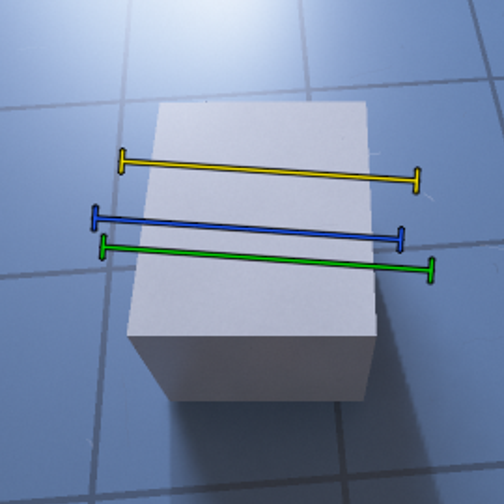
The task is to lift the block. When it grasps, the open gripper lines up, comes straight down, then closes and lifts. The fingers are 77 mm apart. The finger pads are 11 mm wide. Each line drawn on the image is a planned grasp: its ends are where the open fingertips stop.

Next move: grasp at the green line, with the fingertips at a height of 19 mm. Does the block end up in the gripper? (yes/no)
yes
